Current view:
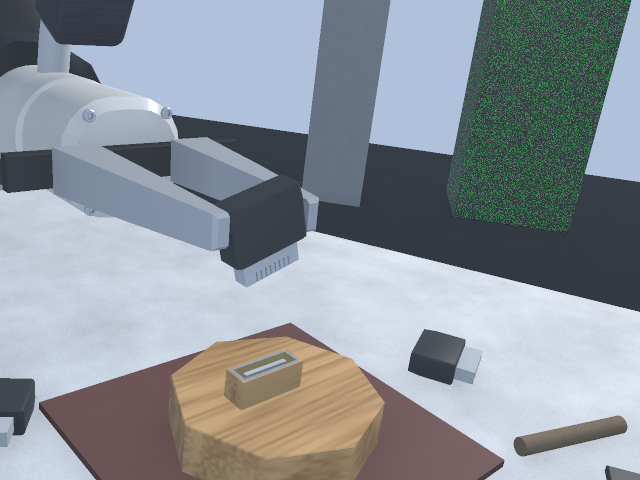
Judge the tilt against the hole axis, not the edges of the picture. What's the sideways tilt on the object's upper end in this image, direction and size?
Left, 11°

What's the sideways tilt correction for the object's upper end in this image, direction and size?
Right, 11°

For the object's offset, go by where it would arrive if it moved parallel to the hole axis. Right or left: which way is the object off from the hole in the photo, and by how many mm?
Left, 3 mm

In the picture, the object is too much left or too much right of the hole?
Too much left

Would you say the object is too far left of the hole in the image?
Yes

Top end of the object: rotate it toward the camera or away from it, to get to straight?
Away

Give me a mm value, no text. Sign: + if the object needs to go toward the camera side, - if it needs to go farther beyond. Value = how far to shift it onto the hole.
3

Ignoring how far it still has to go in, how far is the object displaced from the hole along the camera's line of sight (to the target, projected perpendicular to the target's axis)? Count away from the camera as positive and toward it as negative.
+3 mm

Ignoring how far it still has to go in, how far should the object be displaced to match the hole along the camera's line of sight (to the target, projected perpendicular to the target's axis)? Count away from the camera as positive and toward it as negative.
-3 mm
